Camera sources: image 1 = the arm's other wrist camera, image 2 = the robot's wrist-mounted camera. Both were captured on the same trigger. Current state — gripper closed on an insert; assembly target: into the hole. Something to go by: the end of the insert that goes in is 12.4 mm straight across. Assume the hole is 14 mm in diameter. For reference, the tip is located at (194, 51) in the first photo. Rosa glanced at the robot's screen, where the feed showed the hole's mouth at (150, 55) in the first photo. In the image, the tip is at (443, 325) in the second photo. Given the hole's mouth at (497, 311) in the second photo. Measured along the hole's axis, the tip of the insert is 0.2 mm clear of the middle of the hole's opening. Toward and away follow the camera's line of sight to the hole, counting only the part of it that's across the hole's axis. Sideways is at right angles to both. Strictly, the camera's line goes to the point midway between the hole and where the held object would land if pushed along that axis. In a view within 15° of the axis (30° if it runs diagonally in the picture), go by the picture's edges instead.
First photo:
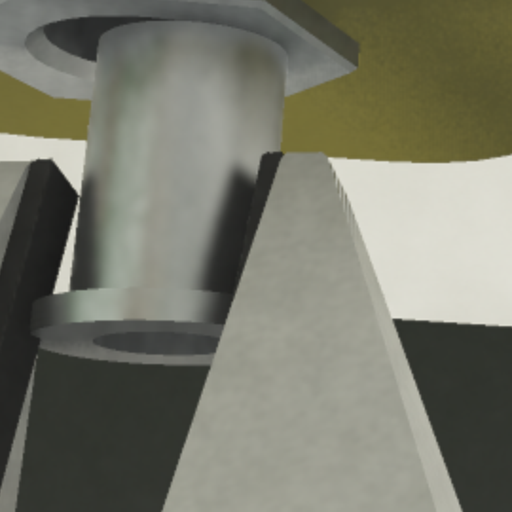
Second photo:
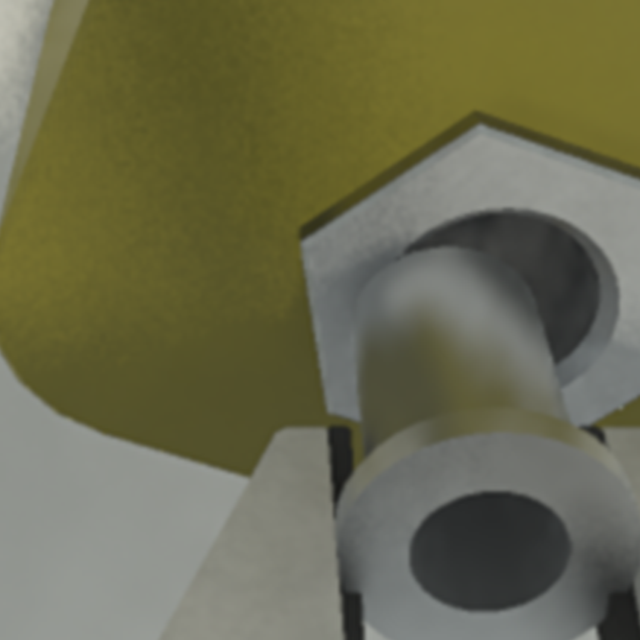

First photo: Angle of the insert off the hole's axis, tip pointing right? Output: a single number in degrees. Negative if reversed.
0
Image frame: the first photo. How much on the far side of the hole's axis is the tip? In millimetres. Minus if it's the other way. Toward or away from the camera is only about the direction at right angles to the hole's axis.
-2
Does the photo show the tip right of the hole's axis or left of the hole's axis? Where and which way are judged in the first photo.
Right
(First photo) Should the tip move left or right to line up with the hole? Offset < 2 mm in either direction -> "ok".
Left
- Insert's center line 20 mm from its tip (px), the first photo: (165, 338)
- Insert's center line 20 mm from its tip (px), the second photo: (488, 548)
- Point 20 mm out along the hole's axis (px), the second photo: (554, 531)
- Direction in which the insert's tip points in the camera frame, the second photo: [0.00, -0.44, 0.90]
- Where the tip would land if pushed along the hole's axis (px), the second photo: (443, 324)
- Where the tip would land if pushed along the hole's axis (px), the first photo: (195, 49)
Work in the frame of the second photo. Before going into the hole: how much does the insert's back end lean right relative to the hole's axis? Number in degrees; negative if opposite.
0
